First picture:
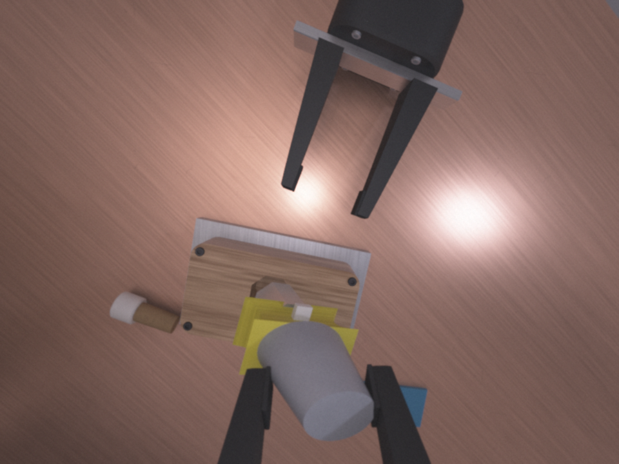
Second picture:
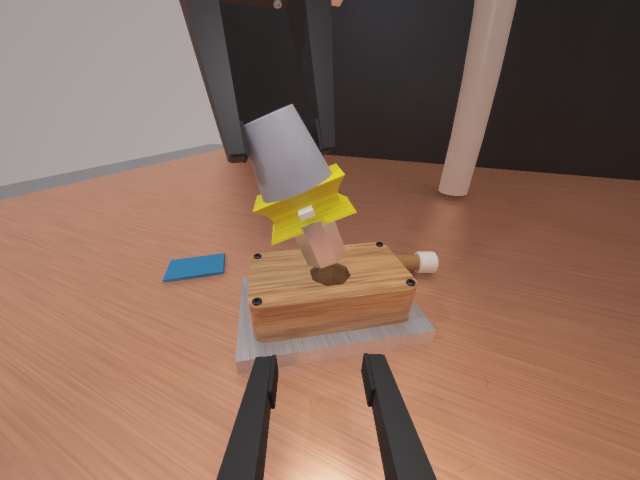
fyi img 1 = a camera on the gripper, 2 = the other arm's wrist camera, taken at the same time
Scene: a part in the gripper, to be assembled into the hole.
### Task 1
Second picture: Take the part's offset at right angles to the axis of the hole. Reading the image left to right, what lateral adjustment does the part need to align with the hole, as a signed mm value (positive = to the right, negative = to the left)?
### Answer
+2.8 mm

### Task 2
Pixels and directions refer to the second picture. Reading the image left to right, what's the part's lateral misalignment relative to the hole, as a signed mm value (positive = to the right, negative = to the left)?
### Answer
-2.8 mm

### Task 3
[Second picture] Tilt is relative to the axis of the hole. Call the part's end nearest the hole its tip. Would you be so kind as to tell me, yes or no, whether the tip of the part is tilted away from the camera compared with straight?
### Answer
Yes

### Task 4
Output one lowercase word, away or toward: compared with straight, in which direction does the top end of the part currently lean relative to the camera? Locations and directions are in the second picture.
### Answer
toward

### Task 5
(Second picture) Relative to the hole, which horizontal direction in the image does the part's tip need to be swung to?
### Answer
Left

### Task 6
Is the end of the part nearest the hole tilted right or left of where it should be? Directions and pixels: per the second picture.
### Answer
right

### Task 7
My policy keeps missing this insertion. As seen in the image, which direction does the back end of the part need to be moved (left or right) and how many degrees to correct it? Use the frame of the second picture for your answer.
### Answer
Right, 20 degrees

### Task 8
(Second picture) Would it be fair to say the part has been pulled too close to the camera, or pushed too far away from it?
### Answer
pulled
